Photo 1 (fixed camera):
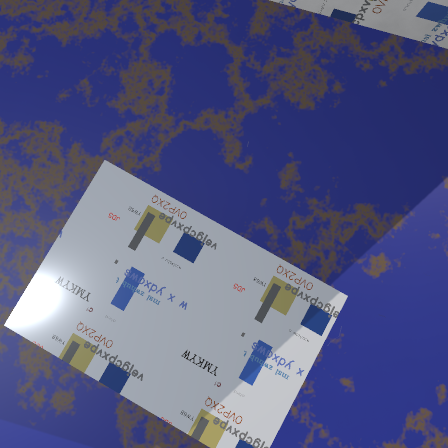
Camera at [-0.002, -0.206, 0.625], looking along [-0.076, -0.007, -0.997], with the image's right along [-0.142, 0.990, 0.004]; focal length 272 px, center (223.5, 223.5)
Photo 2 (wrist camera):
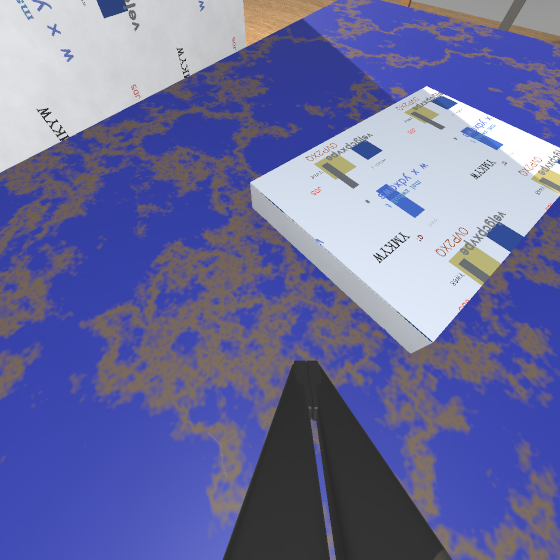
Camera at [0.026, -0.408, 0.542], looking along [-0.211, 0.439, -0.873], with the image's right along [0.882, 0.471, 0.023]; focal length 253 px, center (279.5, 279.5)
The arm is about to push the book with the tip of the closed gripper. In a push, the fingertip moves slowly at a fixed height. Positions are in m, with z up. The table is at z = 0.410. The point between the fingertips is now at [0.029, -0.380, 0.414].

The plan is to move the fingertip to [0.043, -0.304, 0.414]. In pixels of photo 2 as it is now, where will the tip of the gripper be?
[379, 262]

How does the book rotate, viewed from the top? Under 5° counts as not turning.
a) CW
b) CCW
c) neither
c
